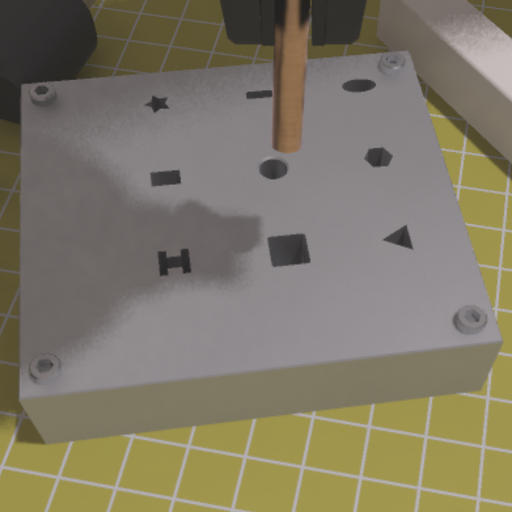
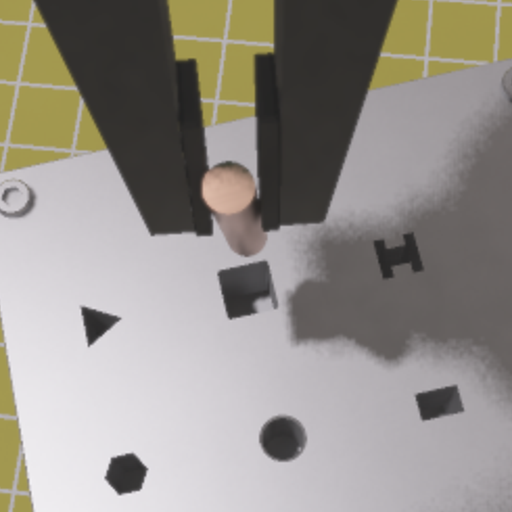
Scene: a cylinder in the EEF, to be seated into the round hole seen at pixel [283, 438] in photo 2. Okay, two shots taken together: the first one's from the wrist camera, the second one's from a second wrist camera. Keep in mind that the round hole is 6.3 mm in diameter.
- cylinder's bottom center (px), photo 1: (286, 144)
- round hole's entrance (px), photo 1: (273, 167)
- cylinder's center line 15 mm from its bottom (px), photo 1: (290, 57)
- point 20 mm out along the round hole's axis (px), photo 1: (272, 87)
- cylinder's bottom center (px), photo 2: (247, 236)
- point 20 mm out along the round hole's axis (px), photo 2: (282, 413)
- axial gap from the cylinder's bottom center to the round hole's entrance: 26.4 mm
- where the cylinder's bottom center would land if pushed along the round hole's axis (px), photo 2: (252, 292)
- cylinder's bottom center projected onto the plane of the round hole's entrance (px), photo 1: (285, 247)

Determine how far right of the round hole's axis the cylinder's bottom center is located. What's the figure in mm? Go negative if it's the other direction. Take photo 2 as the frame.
-4.4

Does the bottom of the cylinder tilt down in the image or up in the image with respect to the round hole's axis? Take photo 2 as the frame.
up

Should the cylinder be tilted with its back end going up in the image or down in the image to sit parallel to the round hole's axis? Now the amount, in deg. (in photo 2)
up, 12 deg

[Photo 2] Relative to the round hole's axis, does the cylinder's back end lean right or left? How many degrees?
left, 1 deg

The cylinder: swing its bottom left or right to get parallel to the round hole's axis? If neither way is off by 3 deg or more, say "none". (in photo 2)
none

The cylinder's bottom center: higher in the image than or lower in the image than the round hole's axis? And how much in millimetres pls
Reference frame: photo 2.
higher, 22.8 mm

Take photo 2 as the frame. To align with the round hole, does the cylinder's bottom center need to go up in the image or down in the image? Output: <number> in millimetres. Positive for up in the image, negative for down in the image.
-22.8

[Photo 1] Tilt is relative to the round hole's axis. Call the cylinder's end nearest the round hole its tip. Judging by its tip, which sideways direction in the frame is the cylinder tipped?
Left

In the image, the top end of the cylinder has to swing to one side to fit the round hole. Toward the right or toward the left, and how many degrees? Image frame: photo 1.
Toward the left, 2°
